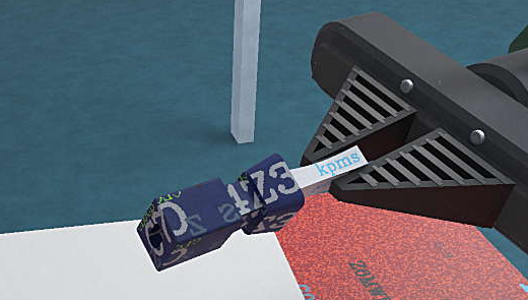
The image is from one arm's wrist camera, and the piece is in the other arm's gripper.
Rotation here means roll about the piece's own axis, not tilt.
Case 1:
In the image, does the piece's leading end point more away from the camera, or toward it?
Toward

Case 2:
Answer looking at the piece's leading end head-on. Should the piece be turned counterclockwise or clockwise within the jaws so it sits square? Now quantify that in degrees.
Counterclockwise, 22°

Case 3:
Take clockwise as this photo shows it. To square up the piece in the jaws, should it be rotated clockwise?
No
